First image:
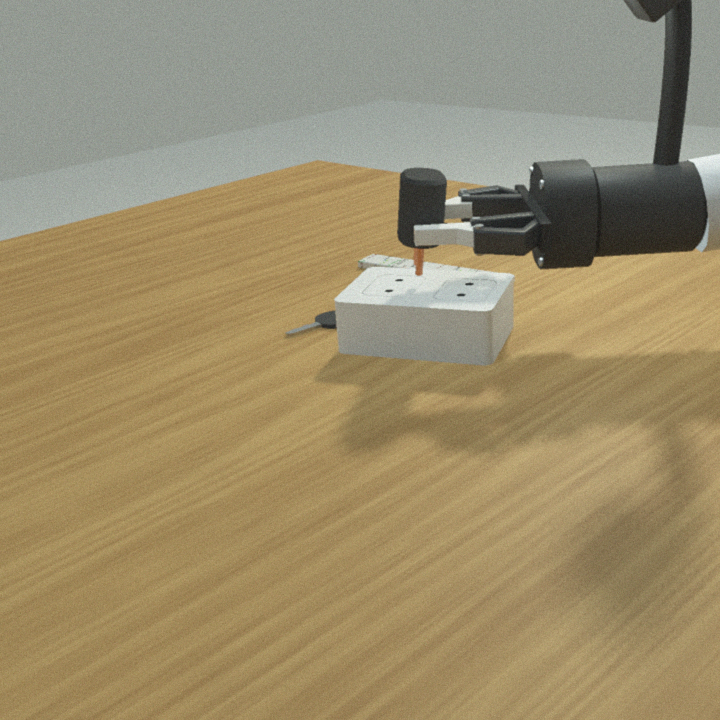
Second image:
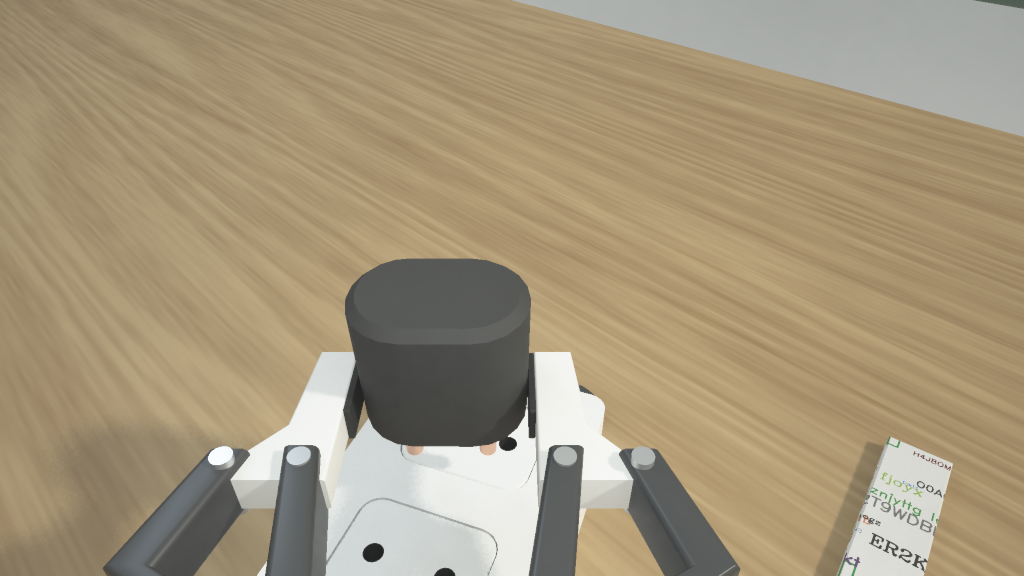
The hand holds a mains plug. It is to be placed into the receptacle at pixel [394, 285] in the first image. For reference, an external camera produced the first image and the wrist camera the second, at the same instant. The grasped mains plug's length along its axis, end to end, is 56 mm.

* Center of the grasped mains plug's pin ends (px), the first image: (417, 269)
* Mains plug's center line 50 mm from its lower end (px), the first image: (422, 184)
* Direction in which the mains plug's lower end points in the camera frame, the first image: [-0.03, 0.92, 0.39]
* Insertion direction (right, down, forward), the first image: [0.06, 0.92, 0.40]
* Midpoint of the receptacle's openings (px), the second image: (476, 434)
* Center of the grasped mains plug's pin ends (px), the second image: (451, 449)
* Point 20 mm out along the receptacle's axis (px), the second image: (474, 385)
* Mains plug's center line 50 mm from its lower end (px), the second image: (439, 312)
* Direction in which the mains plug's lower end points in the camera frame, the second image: [-0.01, 0.73, 0.68]
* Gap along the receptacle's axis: 10.5 mm
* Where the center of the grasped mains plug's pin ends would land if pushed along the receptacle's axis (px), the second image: (453, 475)
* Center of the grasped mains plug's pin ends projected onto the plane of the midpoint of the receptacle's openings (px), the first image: (418, 287)
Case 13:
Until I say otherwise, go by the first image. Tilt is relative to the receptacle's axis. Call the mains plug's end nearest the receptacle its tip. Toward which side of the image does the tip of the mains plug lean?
Left
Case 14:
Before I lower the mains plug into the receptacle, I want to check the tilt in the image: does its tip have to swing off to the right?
Yes
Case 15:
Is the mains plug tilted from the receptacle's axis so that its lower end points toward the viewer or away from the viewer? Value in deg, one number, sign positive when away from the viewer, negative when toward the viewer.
-0.4
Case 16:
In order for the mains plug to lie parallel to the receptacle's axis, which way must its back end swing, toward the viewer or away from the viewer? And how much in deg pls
Toward, 0.4 deg
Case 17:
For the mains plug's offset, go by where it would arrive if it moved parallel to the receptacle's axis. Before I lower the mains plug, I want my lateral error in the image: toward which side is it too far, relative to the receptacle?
The right.
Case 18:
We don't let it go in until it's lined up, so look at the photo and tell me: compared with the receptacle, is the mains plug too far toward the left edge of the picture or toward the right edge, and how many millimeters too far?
Toward the right edge, 14.3 mm
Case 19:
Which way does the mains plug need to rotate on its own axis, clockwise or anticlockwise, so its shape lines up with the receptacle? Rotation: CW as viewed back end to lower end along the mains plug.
Clockwise
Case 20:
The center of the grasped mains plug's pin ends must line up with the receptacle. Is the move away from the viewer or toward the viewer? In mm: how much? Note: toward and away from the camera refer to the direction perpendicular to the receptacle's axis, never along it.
Away, 5.3 mm
